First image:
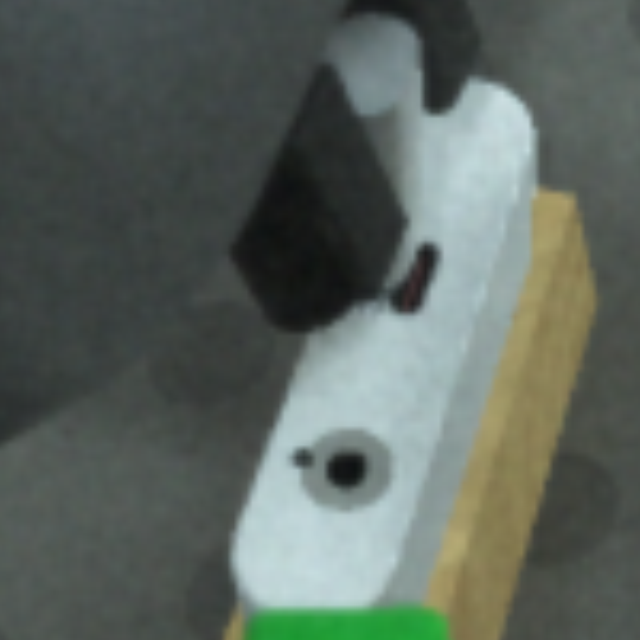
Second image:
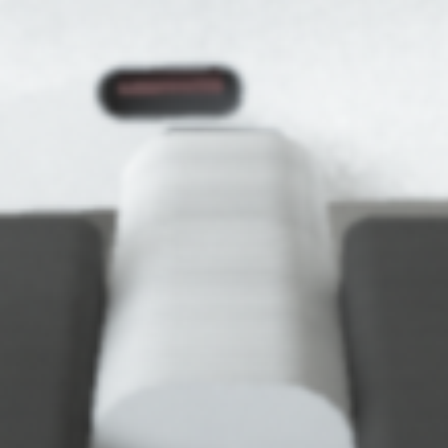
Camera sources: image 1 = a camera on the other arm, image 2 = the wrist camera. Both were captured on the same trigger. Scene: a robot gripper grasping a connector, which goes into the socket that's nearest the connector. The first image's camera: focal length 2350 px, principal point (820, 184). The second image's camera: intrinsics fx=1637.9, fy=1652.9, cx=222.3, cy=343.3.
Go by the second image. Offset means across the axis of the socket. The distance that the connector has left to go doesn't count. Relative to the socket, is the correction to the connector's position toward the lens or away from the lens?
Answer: Toward the lens

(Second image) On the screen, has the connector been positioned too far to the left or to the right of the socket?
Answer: It has been positioned too far to the right.

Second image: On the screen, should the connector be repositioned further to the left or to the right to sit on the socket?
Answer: It should be repositioned further to the left.

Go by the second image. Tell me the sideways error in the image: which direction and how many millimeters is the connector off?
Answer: Right, 3.5 mm
